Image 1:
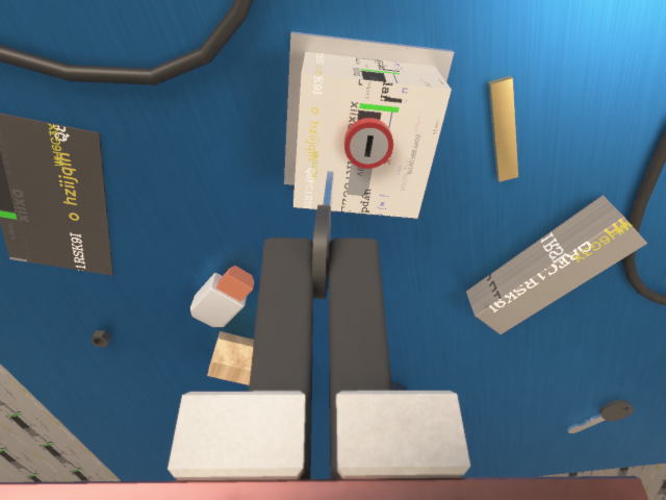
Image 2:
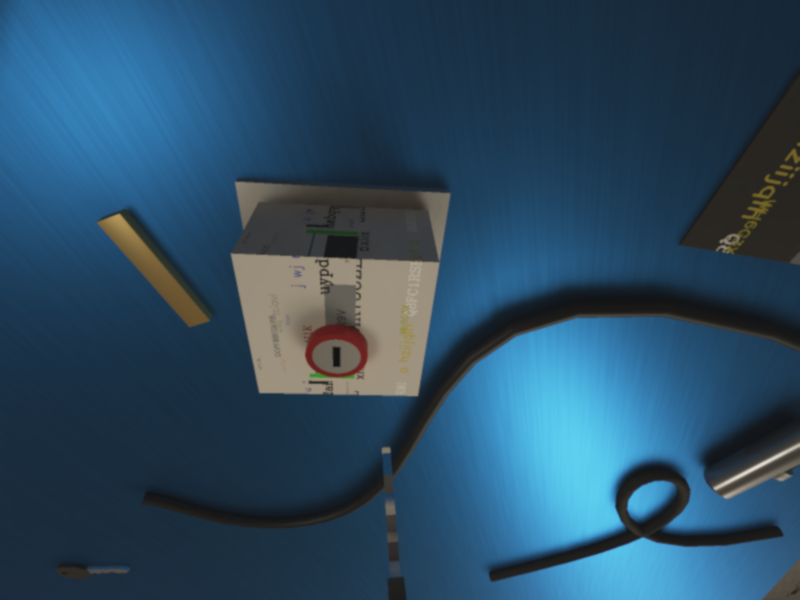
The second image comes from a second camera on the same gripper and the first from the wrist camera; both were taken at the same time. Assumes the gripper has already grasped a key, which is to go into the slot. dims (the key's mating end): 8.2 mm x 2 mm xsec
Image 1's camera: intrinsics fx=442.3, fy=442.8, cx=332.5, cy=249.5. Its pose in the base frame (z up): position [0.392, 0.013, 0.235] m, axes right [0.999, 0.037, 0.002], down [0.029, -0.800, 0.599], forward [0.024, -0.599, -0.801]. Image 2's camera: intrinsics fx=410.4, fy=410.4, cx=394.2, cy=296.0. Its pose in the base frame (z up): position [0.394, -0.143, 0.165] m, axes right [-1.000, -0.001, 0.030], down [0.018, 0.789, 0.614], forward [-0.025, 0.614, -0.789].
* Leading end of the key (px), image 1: [330, 178]
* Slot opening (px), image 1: [368, 146]
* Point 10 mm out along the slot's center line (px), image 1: [370, 157]
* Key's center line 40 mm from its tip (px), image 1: [321, 255]
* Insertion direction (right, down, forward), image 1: [0.00, -0.60, 0.80]
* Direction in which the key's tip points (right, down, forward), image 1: [0.05, -0.59, 0.80]
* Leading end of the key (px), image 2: [386, 450]
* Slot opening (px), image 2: [336, 357]
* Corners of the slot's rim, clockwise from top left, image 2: [332, 346], [340, 346], [340, 367], [333, 366]
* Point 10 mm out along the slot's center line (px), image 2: [333, 383]
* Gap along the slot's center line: 29.8 mm
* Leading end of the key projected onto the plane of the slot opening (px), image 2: [384, 359]
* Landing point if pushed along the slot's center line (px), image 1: [331, 140]
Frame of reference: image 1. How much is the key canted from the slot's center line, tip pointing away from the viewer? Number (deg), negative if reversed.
1
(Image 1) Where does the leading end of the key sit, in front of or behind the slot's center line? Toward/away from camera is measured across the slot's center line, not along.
In front
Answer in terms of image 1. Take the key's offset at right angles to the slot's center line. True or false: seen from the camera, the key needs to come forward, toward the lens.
False
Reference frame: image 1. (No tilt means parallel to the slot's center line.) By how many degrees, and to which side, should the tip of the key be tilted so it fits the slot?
3° to the left
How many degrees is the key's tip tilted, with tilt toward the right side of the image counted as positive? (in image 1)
3°
